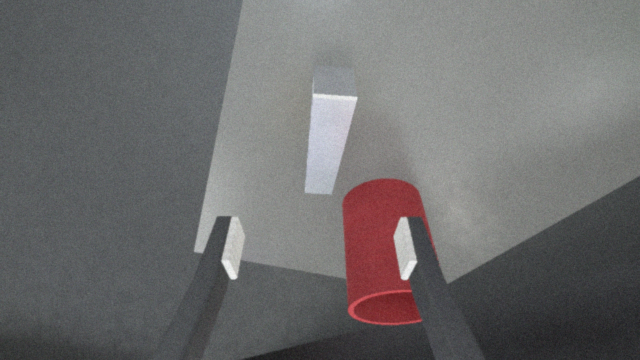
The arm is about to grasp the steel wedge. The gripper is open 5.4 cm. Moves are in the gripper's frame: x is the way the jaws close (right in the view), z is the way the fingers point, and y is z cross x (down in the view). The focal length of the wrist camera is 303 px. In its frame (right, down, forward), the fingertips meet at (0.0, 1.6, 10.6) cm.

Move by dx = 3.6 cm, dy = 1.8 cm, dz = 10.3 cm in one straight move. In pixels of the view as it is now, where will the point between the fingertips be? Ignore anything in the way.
(377, 101)

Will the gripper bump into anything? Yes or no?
Yes

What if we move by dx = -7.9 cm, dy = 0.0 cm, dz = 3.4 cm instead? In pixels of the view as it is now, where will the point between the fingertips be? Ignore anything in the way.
(132, 156)

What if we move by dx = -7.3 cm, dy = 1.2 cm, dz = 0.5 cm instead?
(132, 230)

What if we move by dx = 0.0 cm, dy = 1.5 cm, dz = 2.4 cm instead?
(319, 199)

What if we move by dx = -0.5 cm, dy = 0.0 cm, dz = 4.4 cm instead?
(309, 142)

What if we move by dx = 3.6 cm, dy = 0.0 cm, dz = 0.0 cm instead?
(421, 226)

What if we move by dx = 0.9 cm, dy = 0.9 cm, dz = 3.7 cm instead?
(340, 168)

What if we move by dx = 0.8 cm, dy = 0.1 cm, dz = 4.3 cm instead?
(337, 146)
